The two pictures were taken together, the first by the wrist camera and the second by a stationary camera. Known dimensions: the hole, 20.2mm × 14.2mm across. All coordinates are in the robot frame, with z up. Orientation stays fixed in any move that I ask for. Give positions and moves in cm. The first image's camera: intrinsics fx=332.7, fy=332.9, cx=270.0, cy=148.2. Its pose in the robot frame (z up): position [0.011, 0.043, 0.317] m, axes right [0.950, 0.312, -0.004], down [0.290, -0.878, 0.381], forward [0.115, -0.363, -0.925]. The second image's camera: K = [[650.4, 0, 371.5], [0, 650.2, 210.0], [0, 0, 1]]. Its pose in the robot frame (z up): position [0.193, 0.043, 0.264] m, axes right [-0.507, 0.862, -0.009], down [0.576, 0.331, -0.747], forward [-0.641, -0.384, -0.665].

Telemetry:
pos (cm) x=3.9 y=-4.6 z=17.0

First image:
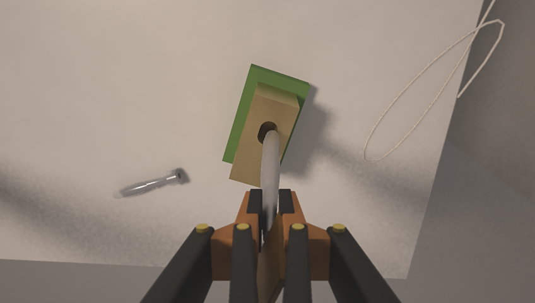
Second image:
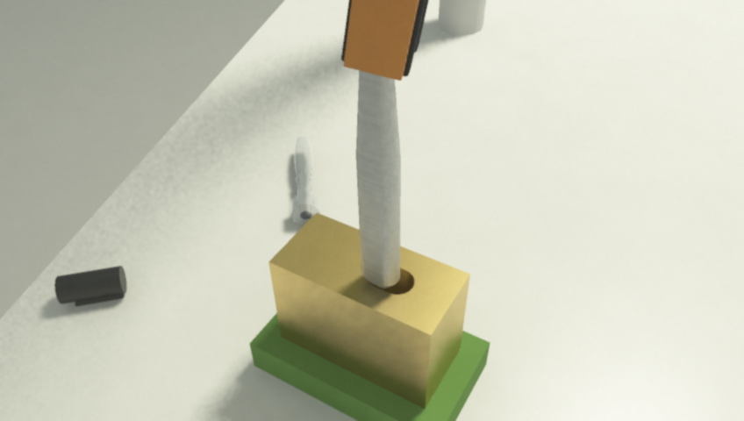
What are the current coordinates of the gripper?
x=3.9 y=-4.6 z=17.0
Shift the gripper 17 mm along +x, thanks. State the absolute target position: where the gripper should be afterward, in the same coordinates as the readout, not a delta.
x=5.6 y=-4.6 z=17.0
